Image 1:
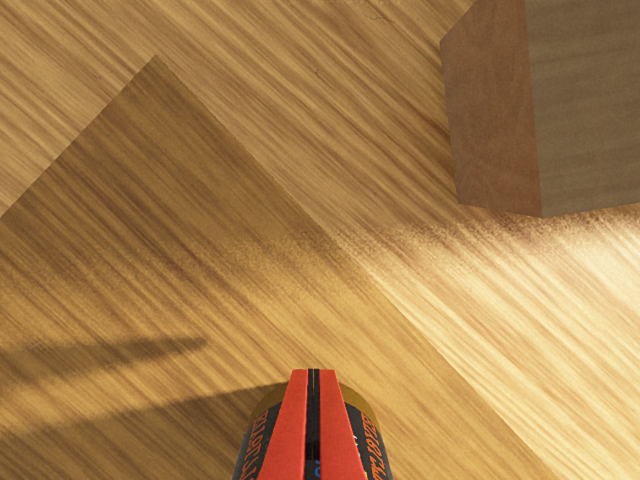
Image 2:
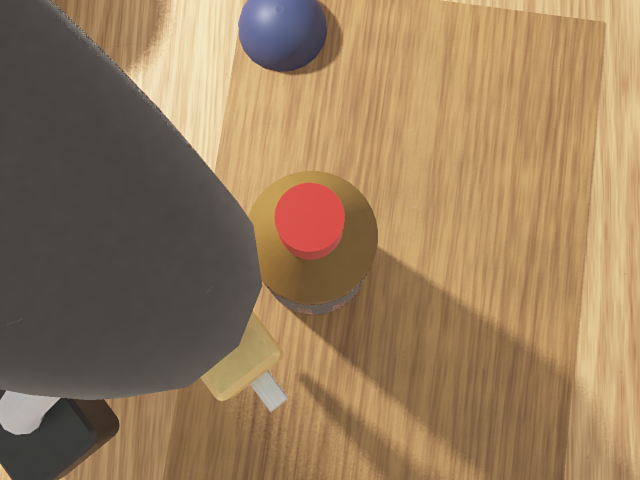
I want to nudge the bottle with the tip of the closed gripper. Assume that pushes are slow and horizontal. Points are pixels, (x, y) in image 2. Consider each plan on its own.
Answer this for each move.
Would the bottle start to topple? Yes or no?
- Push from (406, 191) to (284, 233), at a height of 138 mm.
Yes
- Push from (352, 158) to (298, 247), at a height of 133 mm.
Yes
